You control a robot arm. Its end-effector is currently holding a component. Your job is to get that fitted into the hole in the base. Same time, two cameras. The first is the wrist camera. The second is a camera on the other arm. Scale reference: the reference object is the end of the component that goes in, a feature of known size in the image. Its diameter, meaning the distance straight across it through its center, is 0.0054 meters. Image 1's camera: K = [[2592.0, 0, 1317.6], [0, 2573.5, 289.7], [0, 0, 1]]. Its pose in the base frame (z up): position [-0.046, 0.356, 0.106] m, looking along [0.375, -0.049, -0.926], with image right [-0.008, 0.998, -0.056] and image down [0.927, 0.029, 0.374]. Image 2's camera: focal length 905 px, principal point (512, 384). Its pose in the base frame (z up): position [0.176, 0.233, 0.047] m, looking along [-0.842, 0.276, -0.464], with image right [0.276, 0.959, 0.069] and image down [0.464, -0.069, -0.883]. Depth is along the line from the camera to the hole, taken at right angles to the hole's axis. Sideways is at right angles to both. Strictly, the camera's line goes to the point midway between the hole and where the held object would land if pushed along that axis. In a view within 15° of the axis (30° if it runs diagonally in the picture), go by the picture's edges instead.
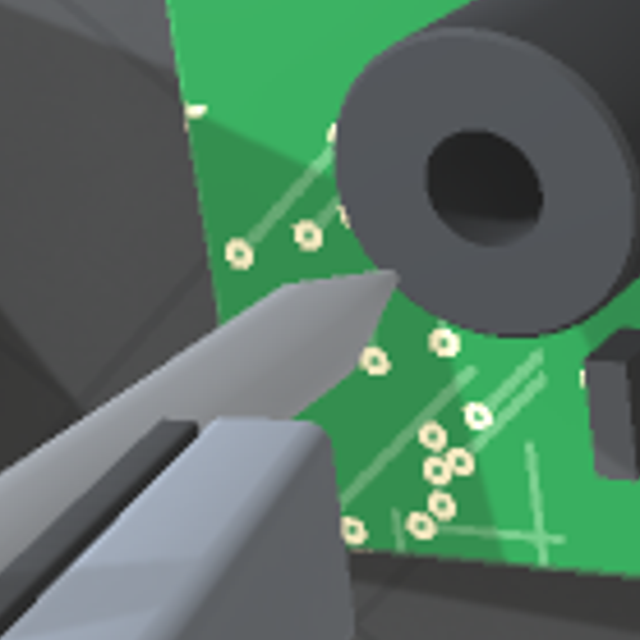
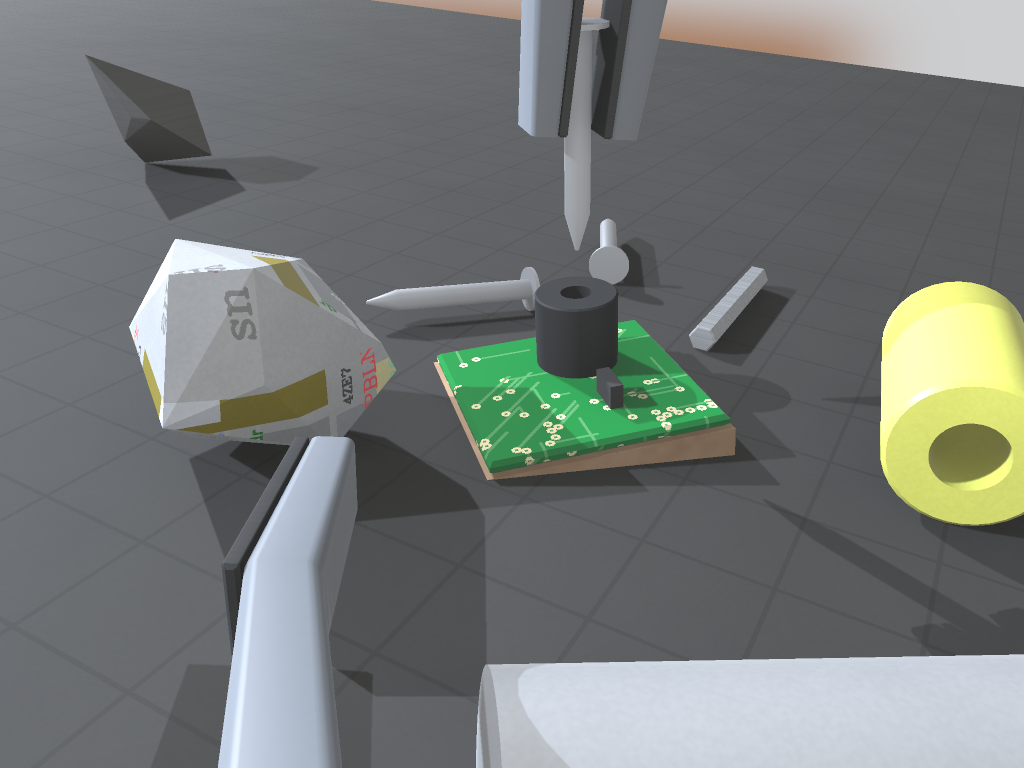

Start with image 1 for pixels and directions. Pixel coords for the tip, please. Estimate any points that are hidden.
(391, 276)
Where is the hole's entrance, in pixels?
(483, 189)
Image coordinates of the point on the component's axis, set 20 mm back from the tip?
(174, 431)
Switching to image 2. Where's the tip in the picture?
(576, 249)
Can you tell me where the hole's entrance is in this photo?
(576, 292)
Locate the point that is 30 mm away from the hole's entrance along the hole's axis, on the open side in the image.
(573, 156)
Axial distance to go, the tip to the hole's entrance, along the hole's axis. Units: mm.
10 mm
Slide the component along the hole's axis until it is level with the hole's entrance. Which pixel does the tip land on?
(577, 294)
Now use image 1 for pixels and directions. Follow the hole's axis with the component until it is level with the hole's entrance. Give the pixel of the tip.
(485, 209)
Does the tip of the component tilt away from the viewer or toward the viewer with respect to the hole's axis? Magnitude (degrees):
2° away
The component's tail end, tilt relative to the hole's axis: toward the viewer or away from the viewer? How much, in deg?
2° toward
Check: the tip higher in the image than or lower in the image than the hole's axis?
lower
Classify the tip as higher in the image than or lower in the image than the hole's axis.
lower
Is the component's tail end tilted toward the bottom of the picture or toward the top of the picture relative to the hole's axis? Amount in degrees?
0°
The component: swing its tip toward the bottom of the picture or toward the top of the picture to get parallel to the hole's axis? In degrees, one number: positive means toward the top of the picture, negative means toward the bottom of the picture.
0
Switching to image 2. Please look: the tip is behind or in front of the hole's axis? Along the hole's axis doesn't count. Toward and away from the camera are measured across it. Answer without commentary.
in front
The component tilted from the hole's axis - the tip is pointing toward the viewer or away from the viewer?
toward
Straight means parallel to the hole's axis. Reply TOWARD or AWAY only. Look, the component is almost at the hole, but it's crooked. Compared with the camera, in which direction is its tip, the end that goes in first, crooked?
TOWARD
